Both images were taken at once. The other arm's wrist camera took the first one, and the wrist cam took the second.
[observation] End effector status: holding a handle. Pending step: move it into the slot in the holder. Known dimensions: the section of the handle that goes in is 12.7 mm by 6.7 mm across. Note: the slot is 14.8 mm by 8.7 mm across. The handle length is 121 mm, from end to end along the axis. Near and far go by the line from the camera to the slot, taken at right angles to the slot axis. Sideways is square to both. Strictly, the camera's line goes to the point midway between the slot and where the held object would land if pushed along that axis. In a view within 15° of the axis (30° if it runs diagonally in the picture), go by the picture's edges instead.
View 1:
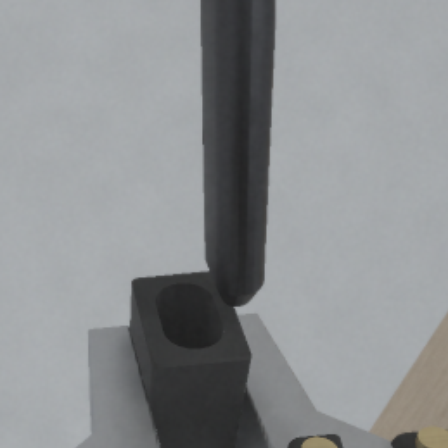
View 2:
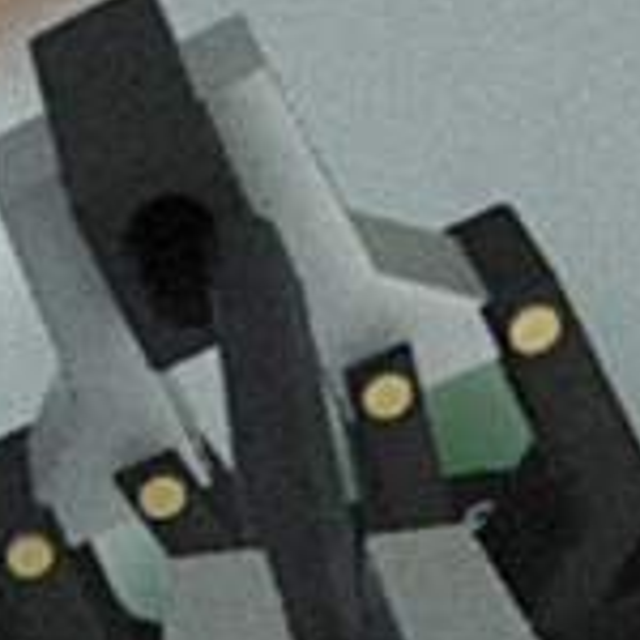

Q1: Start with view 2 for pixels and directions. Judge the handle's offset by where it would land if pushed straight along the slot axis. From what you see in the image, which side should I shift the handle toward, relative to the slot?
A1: The left
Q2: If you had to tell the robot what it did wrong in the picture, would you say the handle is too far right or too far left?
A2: I'd say it's too far right.
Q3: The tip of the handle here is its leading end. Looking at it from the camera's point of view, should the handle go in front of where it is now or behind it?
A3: behind
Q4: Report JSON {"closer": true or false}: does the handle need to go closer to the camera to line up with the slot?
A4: {"closer": false}
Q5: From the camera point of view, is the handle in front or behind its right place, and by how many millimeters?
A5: In front, 0.7 mm
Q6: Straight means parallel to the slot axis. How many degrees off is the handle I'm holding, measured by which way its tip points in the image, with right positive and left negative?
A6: 6°
